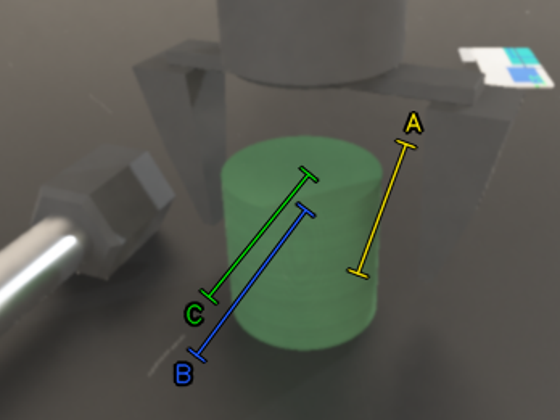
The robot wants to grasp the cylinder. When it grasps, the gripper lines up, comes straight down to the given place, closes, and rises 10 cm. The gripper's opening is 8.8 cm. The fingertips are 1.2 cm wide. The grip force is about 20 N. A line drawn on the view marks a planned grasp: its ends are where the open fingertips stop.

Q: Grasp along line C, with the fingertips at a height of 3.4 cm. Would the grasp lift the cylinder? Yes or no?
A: Yes
